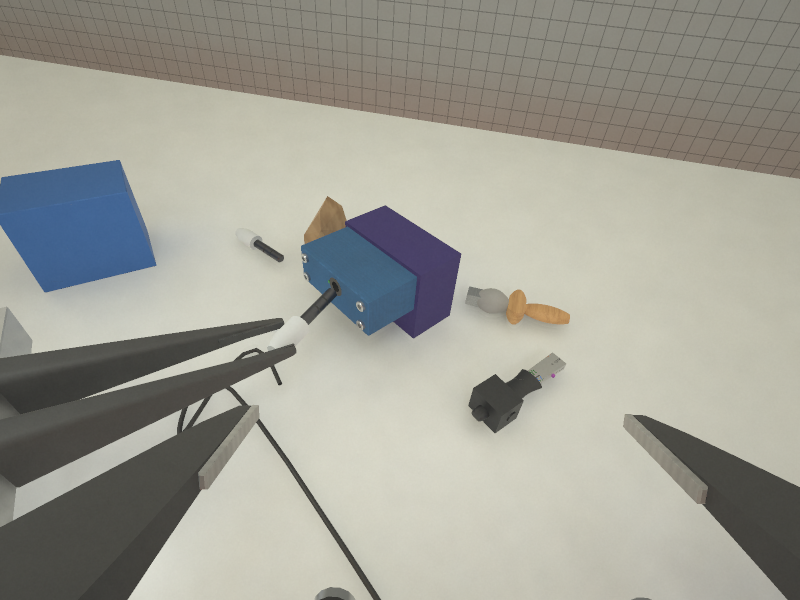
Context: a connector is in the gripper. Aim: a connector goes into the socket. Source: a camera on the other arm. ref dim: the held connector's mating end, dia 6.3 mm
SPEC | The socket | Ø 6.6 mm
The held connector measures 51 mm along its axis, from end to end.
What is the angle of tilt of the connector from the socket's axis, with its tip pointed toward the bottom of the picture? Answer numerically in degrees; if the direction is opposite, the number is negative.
-14.9

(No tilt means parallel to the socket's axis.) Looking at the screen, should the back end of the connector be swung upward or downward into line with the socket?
upward

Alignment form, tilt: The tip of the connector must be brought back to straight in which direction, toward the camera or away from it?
The tip must be brought back 14.0° toward the camera.

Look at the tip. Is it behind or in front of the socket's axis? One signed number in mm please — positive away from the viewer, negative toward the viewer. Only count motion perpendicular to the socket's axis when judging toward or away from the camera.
-3

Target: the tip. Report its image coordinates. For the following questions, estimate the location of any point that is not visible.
[333, 291]

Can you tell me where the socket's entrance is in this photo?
[335, 286]

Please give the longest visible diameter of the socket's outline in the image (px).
11 px

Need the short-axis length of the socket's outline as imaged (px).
5 px

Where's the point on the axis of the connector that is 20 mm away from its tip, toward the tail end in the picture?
[311, 313]

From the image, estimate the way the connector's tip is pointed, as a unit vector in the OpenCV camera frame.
[0.46, -0.58, 0.67]

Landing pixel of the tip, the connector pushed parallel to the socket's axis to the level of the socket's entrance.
[339, 288]

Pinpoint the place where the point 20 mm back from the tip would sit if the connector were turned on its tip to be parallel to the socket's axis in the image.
[302, 306]
